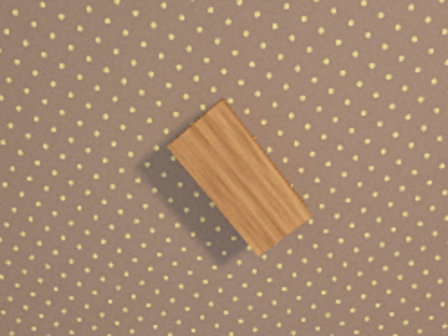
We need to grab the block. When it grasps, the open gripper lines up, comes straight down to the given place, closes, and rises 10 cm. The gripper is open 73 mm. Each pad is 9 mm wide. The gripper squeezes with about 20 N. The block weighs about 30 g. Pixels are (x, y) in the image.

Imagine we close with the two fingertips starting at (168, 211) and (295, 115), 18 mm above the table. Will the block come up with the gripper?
Yes.
